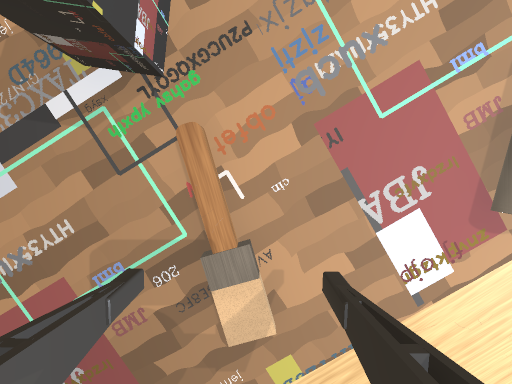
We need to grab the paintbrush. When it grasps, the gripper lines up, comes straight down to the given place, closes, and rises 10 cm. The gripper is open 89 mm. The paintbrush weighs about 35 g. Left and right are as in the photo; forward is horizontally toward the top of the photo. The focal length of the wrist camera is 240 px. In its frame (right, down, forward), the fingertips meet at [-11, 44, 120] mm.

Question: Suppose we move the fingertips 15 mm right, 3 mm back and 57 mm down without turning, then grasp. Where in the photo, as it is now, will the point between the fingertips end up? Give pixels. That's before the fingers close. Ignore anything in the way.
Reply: [261, 248]

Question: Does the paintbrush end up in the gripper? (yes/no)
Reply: yes

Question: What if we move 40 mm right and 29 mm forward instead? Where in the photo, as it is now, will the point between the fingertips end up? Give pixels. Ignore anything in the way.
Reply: [314, 224]

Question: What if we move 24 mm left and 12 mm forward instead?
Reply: [184, 257]

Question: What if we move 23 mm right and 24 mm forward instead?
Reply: [278, 232]
